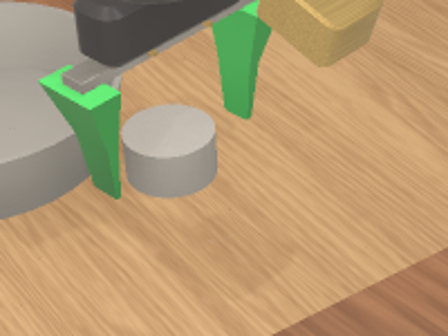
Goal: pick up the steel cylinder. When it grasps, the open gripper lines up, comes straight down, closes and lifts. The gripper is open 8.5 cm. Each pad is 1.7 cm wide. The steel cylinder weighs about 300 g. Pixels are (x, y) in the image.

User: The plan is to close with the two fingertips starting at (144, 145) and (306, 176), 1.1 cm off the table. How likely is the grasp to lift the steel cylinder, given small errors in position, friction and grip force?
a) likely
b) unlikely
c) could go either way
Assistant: b
